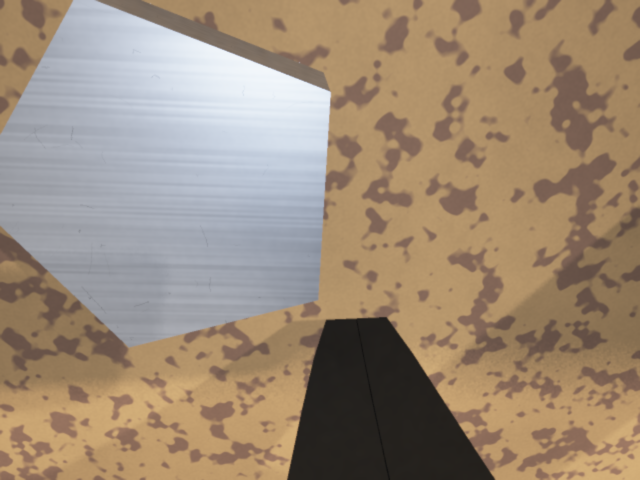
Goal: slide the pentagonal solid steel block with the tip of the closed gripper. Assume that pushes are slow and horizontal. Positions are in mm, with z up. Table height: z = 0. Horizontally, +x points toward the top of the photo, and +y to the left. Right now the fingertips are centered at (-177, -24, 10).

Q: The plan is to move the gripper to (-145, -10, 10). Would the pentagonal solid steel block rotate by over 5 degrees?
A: Yes

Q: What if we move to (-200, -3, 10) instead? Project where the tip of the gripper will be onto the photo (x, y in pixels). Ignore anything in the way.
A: (267, 414)
